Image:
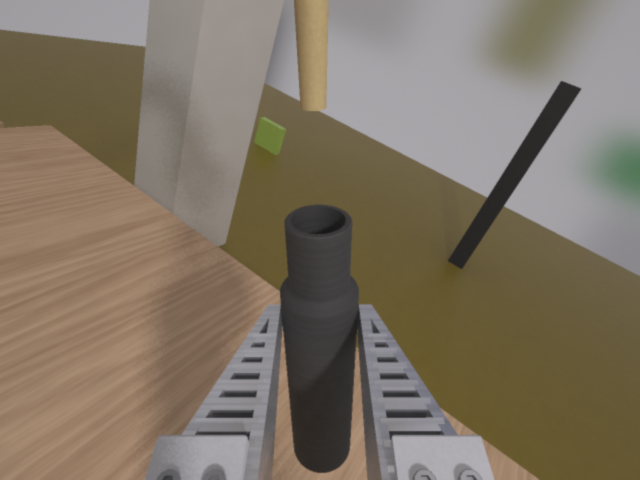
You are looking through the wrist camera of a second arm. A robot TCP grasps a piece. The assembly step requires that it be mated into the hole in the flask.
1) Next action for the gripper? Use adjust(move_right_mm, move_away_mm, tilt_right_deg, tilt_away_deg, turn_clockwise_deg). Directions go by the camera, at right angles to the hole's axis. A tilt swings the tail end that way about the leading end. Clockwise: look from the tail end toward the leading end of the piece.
adjust(0.7, 1.9, 0, 0, 0)
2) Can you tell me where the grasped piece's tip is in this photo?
(313, 107)
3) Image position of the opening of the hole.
(318, 219)
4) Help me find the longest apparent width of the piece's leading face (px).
26 px
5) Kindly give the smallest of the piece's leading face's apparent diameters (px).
7 px
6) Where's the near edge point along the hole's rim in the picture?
(318, 234)
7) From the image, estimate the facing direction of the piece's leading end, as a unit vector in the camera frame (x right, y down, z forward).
[0.01, 0.84, 0.55]
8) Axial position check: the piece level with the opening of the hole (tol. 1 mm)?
no
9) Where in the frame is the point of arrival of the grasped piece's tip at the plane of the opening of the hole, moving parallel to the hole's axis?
(315, 223)
